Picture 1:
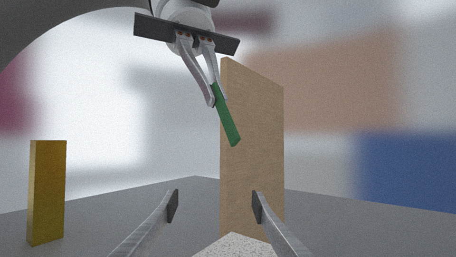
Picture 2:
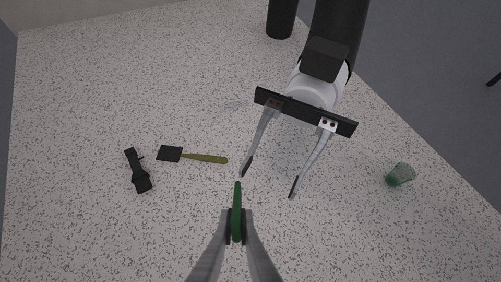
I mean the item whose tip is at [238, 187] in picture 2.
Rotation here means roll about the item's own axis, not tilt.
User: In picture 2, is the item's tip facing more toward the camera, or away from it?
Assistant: Away

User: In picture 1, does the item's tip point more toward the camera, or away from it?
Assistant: Toward
